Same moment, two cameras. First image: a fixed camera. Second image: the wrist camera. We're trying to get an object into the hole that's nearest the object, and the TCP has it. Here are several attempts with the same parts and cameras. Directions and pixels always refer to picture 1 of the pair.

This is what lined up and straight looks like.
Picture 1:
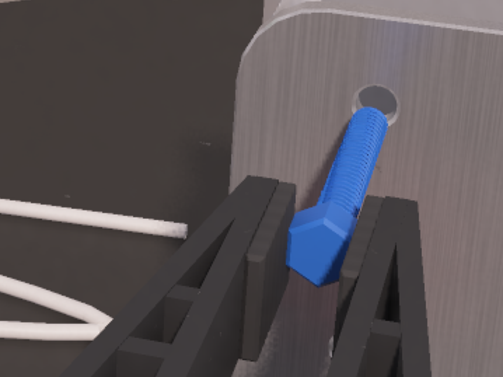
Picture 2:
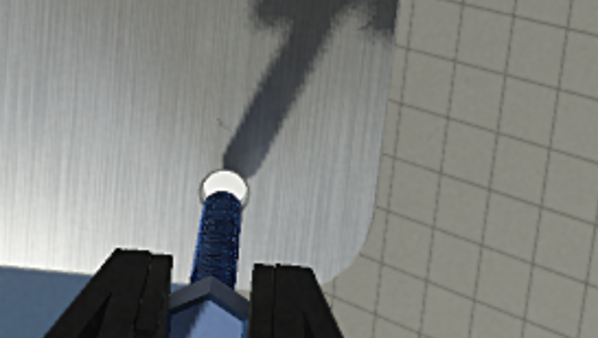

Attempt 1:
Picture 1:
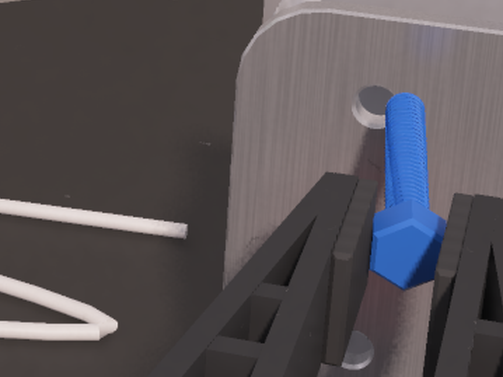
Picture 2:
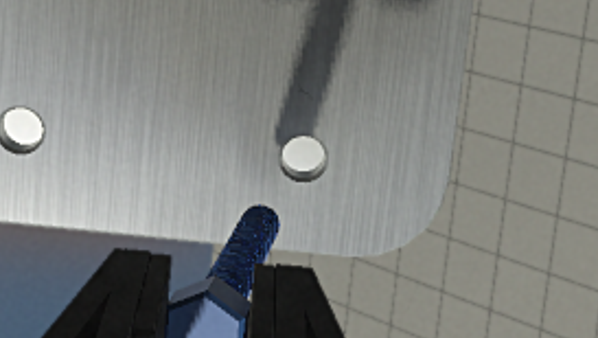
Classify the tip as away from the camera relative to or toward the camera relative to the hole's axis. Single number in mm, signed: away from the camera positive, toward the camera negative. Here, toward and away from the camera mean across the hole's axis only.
-6.2
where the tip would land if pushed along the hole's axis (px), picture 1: (416, 74)
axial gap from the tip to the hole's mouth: 11.7 mm
